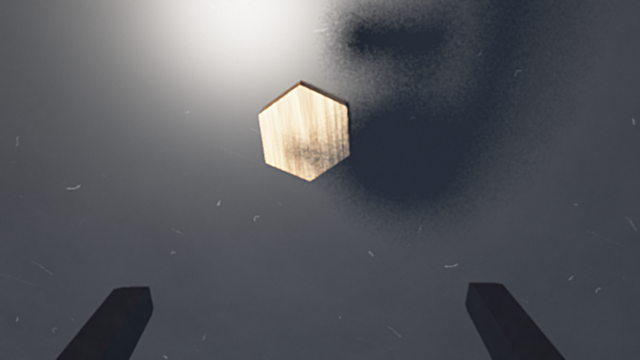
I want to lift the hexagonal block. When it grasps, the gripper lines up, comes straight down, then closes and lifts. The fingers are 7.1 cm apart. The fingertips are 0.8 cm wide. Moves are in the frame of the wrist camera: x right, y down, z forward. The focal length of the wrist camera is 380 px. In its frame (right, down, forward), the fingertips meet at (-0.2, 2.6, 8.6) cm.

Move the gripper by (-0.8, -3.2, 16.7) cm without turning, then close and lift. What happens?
It slips out as the fingers close.

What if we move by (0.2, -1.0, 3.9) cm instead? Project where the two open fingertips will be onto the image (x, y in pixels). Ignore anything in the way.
(211, 230) and (427, 228)

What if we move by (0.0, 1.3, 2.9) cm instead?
(194, 310) and (430, 307)

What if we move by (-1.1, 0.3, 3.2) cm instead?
(160, 275) and (390, 273)
